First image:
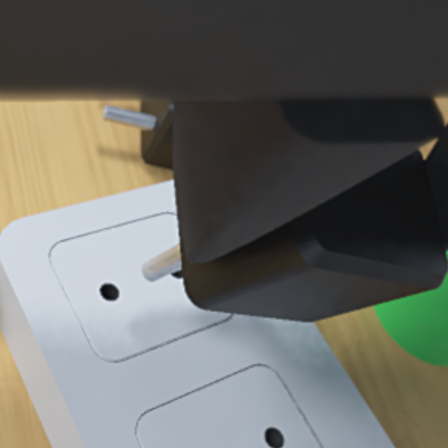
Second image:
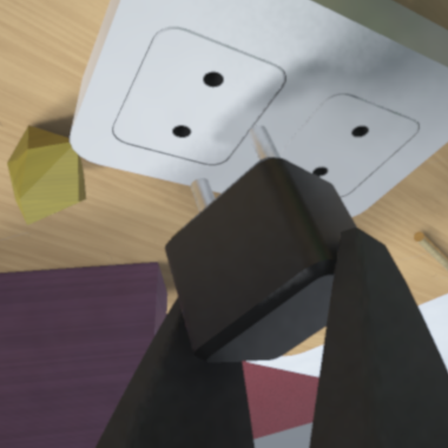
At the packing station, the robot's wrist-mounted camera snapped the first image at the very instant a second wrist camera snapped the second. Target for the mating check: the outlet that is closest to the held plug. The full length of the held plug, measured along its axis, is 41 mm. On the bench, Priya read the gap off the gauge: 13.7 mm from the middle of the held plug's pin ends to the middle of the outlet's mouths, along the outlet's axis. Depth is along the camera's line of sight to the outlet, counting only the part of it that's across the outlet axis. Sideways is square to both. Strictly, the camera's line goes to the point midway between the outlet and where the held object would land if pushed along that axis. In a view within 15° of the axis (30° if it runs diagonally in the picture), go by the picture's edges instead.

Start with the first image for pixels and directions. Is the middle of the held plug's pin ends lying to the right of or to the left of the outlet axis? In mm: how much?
6.6 mm right
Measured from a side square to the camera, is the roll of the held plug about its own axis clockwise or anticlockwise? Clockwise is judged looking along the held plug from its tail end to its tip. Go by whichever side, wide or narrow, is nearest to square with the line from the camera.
Clockwise
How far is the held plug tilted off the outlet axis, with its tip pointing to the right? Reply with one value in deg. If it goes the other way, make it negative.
-15
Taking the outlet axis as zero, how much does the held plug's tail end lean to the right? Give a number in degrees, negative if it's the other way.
15
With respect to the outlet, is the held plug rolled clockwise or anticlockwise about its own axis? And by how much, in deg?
20 deg clockwise
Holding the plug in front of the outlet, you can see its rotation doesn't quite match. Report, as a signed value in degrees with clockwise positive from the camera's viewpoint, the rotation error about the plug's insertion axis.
+20 degrees
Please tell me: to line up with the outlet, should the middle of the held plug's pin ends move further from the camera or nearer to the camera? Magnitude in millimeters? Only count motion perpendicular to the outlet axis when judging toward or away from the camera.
2.6 mm further
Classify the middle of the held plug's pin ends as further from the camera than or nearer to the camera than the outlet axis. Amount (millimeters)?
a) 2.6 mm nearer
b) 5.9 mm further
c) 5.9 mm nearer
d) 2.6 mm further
a
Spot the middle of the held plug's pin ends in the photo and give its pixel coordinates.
(187, 277)
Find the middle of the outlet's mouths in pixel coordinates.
(144, 280)
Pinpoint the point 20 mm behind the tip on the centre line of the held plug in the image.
(261, 243)
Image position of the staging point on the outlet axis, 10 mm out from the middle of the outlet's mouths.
(161, 258)
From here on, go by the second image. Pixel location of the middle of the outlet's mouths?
(196, 106)
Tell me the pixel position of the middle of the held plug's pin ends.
(226, 157)
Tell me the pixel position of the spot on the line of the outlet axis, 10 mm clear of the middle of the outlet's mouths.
(196, 138)
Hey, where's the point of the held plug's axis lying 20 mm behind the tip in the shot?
(256, 228)
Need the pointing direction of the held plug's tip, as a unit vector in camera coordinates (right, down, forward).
[-0.38, -0.73, 0.56]
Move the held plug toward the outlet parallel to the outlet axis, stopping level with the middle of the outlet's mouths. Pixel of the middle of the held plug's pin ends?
(224, 114)
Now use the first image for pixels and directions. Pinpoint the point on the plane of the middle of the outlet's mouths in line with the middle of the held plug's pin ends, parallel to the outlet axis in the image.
(160, 306)
